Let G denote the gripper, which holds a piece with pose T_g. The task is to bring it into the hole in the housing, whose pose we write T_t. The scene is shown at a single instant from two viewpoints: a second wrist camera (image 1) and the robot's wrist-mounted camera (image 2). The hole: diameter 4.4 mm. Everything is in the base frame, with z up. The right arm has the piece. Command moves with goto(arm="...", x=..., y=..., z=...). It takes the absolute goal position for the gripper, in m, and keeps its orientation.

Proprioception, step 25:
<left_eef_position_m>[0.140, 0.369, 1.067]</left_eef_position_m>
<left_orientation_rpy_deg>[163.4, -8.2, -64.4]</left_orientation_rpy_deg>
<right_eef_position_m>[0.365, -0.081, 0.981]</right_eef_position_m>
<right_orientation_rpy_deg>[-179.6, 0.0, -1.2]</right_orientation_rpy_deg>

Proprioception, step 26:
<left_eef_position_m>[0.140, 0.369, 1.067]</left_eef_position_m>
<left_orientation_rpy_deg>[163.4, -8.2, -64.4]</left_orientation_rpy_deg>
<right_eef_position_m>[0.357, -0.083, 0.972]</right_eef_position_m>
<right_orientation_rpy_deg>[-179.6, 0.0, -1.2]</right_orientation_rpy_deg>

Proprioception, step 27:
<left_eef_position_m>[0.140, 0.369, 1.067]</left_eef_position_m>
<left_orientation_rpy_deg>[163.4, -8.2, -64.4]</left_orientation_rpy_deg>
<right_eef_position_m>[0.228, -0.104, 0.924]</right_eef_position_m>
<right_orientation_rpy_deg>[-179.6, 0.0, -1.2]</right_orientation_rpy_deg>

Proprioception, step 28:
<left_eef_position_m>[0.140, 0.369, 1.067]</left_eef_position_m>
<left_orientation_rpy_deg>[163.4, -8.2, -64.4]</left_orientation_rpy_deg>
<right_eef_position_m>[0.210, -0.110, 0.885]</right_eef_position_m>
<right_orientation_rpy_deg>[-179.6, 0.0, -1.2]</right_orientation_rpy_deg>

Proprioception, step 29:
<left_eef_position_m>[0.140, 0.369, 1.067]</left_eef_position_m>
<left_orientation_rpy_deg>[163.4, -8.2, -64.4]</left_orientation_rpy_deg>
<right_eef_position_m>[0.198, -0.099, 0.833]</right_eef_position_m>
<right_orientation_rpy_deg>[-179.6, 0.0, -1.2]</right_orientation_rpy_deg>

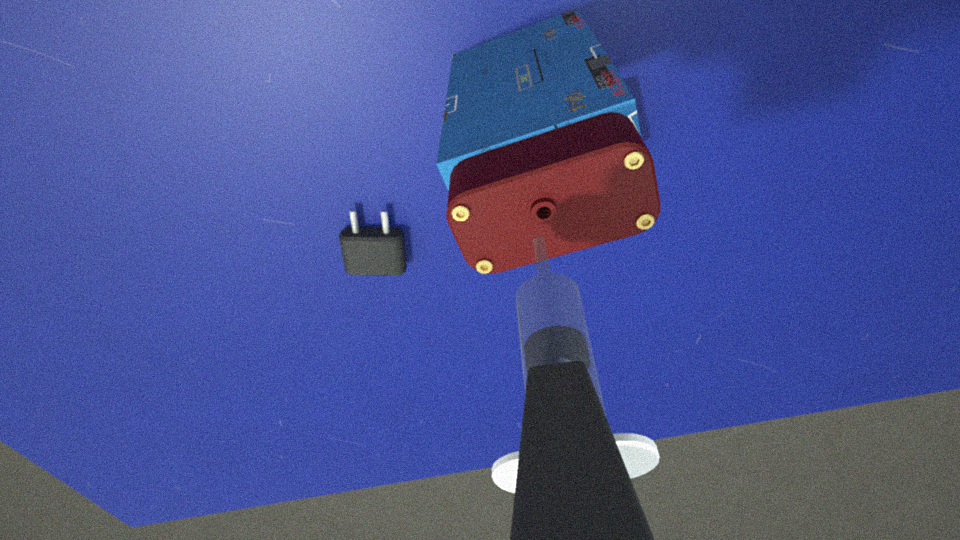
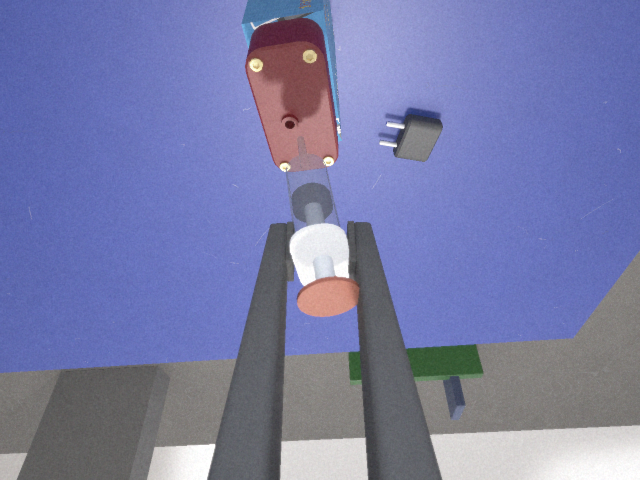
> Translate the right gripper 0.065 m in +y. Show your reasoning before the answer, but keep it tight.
Now at [0.198, -0.099, 0.833]
Move by [0.000, 0.065, 0.000]
x: 0.198 + 0.000 = 0.198
y: -0.099 + 0.065 = -0.034
z: 0.833 + 0.000 = 0.833
Answer: goto(arm="right", x=0.198, y=-0.034, z=0.833)

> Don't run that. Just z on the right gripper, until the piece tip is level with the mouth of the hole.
goto(arm="right", x=0.198, y=-0.099, z=0.826)

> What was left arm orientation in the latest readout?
[163.4, -8.2, -64.4]
